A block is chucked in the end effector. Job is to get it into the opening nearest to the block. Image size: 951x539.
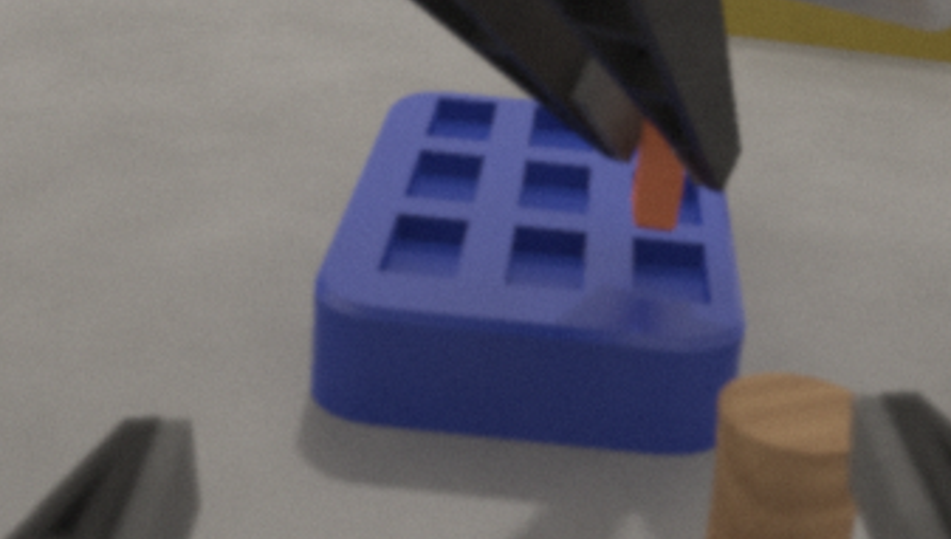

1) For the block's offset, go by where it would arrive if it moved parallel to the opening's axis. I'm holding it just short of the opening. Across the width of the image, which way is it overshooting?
To the left.
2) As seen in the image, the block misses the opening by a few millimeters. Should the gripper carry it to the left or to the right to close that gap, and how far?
To the right, 4 mm
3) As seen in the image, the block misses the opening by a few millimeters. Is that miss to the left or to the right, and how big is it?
To the left, 4 mm
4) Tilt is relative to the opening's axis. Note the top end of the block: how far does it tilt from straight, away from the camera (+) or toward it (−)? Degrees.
9°
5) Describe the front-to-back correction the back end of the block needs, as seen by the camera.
Leaning toward the camera
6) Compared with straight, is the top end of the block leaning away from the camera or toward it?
Away
